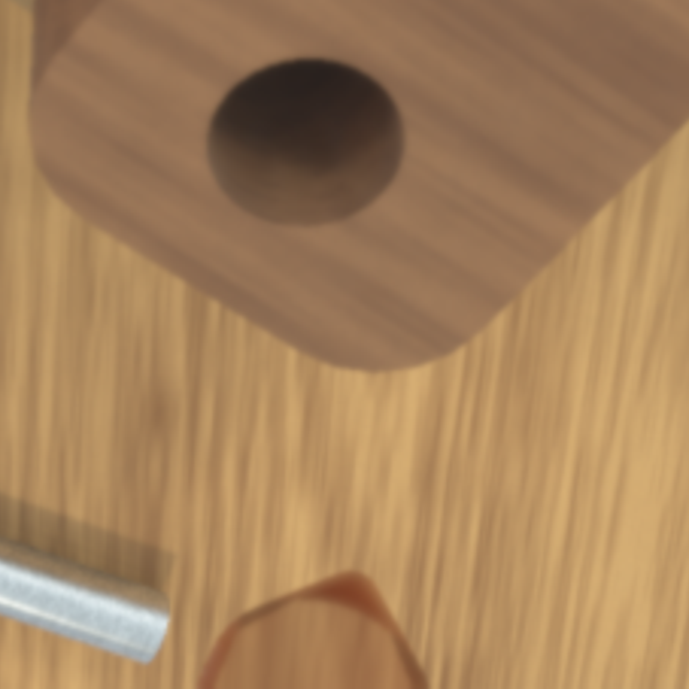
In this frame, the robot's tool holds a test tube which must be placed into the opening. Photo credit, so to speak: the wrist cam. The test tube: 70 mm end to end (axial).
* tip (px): (352, 595)
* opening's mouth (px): (305, 143)
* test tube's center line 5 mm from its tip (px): (336, 643)
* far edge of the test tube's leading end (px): (354, 619)
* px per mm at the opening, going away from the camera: 12.4
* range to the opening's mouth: 17.3 cm
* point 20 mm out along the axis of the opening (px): (330, 315)
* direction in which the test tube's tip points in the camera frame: [0.27, -0.27, 0.92]
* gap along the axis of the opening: 40 mm
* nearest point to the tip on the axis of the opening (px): (360, 531)
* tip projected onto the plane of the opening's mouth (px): (300, 199)
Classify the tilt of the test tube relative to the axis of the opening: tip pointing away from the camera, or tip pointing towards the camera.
away
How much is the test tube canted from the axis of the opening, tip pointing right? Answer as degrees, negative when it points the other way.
+14
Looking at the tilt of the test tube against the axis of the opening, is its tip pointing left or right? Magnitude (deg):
14° right
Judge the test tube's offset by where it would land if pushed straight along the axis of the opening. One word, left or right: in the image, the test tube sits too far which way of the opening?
left
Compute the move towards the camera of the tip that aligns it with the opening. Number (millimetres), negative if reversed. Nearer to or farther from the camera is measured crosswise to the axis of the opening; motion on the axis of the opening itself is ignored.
+4
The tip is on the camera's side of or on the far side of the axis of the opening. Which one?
far side
